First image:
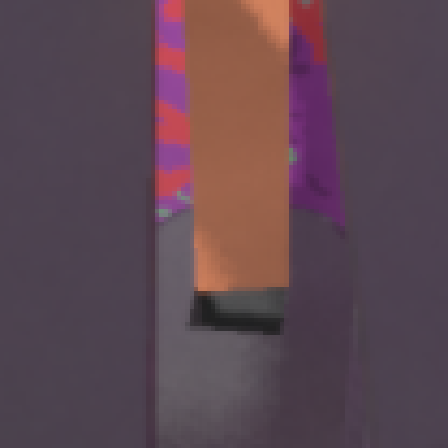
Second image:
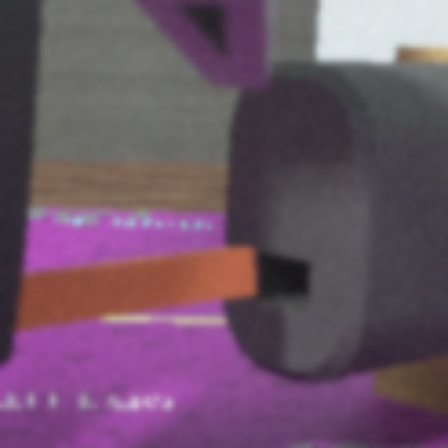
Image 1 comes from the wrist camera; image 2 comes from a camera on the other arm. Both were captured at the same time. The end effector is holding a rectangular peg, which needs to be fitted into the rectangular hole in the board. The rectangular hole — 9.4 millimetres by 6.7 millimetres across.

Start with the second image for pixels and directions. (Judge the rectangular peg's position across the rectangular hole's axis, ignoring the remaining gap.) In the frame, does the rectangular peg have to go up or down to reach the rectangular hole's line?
It has to go down in the frame.

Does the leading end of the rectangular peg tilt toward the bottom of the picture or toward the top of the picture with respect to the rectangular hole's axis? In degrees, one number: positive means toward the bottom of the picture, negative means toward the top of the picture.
0

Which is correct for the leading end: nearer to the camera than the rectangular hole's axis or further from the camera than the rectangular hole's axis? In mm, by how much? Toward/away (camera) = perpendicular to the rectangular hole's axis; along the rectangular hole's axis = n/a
further, 0.3 mm
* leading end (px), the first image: [241, 264]
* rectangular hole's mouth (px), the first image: [238, 301]
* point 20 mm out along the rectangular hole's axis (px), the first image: [230, 168]
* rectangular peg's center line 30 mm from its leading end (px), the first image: [235, 39]
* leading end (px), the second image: [232, 270]
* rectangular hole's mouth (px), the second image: [283, 281]
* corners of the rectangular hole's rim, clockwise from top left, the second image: [259, 250], [311, 261], [307, 312], [256, 299]
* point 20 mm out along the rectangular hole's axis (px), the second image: [173, 297]
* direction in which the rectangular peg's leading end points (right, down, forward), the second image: [0.70, -0.05, 0.71]
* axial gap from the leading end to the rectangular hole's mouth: 8.8 mm
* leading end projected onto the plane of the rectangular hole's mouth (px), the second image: [279, 264]
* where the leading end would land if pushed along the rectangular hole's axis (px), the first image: [245, 320]

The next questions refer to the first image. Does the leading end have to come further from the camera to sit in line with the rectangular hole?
yes

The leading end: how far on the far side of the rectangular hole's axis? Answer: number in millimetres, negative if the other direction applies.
-2.2
